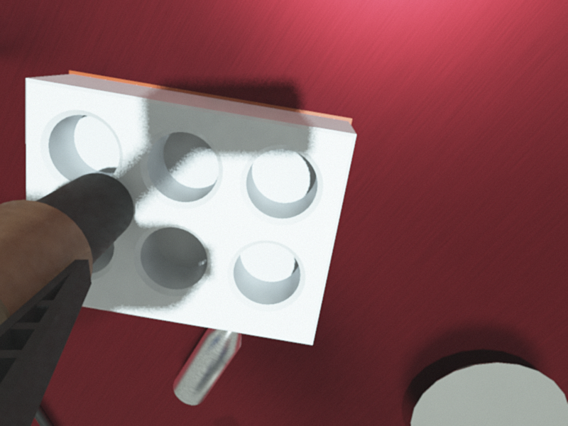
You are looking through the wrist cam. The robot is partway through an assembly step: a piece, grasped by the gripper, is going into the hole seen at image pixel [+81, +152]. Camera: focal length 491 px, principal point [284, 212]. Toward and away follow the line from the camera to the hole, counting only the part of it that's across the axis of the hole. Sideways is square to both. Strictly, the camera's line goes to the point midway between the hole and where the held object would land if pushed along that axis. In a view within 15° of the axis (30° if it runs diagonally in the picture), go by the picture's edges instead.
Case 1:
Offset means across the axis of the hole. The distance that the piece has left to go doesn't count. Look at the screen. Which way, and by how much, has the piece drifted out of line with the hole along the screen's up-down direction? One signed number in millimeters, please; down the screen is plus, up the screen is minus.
+20 mm

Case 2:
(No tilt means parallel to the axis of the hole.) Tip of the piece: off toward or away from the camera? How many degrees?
Away, 2°

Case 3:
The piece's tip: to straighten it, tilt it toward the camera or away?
Toward, by 2°.
